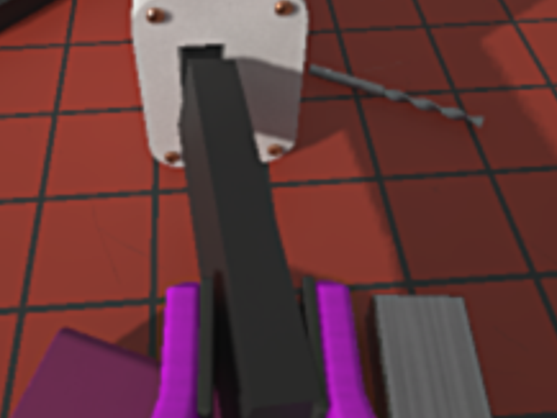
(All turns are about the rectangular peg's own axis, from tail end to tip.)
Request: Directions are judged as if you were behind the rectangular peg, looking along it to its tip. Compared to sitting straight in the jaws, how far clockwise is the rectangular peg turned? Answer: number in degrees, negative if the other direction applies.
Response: 11
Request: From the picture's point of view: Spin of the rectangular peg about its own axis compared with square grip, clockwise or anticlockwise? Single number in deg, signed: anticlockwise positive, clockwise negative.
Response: -11
